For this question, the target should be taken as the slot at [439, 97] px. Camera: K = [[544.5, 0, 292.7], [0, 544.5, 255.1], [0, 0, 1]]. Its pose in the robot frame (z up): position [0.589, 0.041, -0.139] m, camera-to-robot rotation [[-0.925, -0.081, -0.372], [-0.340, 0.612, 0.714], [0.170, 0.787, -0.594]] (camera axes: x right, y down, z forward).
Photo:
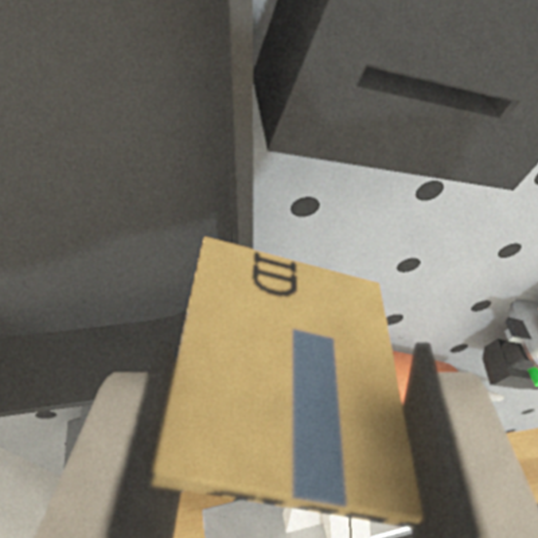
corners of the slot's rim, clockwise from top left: (367, 69), (514, 104), (500, 121), (357, 89)
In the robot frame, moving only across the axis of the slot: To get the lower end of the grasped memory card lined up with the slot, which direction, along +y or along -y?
-y
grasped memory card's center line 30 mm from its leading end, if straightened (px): (343, 507)
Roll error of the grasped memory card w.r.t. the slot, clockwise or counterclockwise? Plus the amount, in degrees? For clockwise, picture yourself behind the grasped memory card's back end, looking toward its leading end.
0°
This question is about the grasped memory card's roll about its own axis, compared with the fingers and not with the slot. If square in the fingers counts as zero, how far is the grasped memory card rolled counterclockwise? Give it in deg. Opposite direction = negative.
-19
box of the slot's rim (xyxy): [357, 69, 514, 121]
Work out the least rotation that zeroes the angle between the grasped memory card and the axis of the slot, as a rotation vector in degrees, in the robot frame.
[-10, -14, 0]
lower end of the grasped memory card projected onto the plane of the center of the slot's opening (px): (271, 164)
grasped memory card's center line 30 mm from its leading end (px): (292, 481)
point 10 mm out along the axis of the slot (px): (464, 143)
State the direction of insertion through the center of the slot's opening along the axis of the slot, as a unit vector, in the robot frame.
[0.00, 0.00, -1.00]
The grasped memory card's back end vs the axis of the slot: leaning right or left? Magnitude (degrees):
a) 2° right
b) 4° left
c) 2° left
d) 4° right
b
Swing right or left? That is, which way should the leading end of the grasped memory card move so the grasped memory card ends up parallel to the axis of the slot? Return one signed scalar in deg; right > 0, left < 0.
-4
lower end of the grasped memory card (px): (292, 265)
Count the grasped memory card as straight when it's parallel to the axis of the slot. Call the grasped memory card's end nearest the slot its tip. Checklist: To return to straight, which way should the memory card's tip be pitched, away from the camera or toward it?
The tip should be pitched 17° toward the camera.
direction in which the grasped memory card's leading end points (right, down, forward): [0.00, -0.62, 0.78]
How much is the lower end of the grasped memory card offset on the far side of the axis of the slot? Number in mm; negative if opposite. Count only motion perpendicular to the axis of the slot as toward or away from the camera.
0
